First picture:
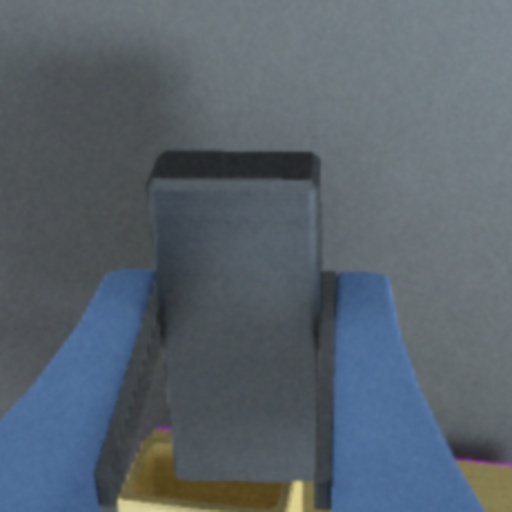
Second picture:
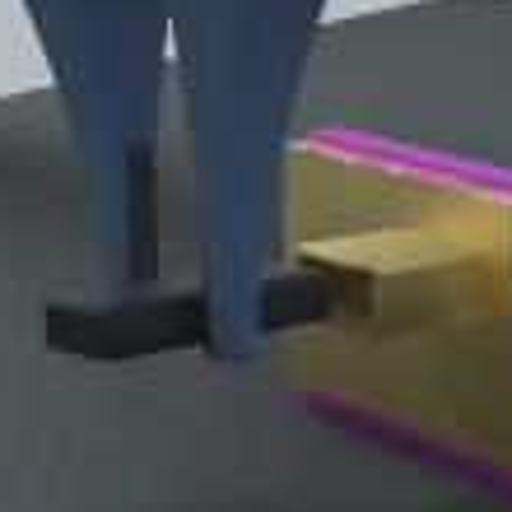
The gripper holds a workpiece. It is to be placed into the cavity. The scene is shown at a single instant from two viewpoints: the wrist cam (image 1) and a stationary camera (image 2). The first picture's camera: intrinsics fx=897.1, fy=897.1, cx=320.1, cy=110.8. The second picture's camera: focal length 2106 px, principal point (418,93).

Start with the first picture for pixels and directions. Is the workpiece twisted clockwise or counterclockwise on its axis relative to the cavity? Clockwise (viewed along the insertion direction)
Counterclockwise
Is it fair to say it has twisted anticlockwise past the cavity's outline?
Yes
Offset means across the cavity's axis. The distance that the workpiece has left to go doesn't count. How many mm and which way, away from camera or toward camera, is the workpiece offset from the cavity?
1 mm toward the camera.
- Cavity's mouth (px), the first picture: (211,475)
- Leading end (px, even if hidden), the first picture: (250,460)
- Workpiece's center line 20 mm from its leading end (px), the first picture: (243,336)
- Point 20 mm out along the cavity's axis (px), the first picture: (202,354)
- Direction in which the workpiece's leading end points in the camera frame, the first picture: [0.00, 0.91, 0.42]
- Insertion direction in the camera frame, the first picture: [0.00, 0.91, 0.42]
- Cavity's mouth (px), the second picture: (334,292)
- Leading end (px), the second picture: (299,289)
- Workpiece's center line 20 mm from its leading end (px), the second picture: (199,307)
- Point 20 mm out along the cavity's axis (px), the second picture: (234,310)
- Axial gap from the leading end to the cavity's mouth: 3 mm
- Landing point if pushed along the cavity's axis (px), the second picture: (314,286)
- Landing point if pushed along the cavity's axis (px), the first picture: (251,478)
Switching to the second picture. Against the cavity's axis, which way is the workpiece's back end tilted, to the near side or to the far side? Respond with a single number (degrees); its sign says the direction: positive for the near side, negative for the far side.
0
